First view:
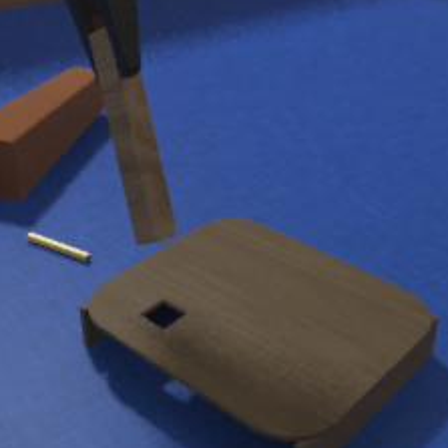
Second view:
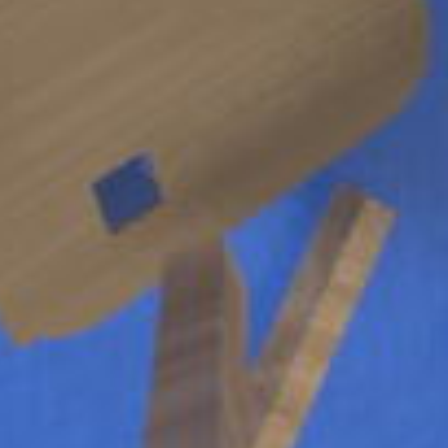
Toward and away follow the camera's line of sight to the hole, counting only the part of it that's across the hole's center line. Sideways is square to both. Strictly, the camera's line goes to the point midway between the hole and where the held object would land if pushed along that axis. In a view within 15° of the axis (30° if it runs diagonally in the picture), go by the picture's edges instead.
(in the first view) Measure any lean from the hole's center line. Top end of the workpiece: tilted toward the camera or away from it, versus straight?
Away
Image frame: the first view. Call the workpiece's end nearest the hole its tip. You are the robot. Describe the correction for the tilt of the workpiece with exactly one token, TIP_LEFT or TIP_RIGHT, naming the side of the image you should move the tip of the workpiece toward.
TIP_LEFT
